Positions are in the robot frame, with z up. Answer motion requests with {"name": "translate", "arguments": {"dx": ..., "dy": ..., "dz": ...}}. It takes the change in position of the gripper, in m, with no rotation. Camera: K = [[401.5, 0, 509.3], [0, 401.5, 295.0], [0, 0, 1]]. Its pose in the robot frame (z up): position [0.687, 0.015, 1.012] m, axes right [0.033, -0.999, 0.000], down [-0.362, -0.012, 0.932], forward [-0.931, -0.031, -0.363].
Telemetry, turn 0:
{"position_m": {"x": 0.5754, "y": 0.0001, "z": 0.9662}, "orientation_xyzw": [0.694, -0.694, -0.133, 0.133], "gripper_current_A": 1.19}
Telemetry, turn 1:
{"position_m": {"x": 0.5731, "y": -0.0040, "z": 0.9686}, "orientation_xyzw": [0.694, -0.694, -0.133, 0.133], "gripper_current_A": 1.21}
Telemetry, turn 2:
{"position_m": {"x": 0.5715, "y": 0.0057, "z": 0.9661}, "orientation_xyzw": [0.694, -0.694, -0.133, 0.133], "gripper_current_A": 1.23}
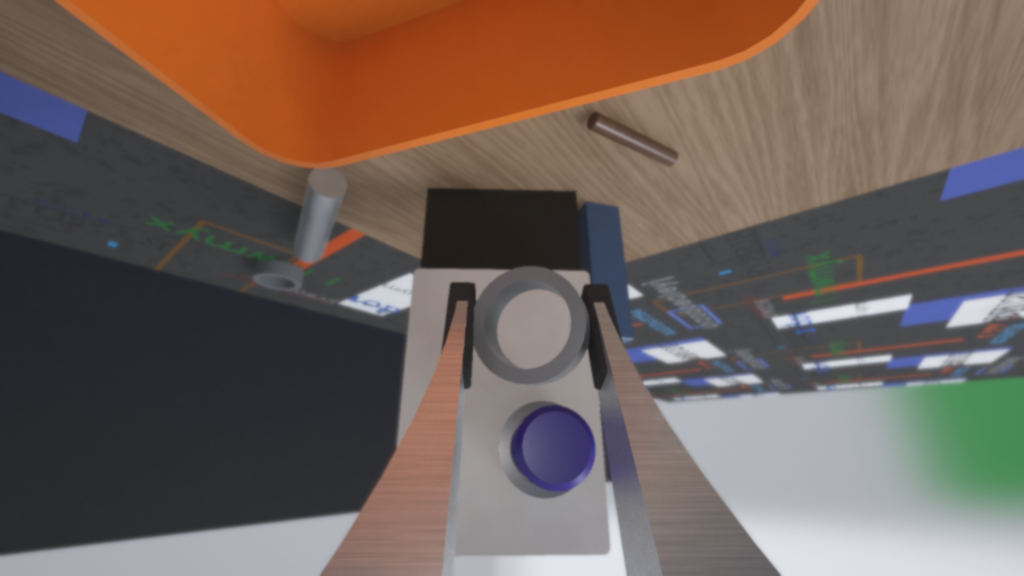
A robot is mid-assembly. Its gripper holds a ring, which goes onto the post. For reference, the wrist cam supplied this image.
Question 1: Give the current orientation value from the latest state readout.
[0.694, -0.694, -0.133, 0.133]
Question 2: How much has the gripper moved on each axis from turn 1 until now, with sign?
{"x": -0.0016, "y": 0.0097, "z": -0.0025}
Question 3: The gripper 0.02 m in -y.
{"name": "translate", "arguments": {"dx": 0.0000, "dy": -0.0200, "dz": 0.0000}}
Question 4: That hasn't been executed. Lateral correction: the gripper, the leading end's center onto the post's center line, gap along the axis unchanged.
{"name": "translate", "arguments": {"dx": 0.0000, "dy": -0.0056, "dz": 0.0326}}
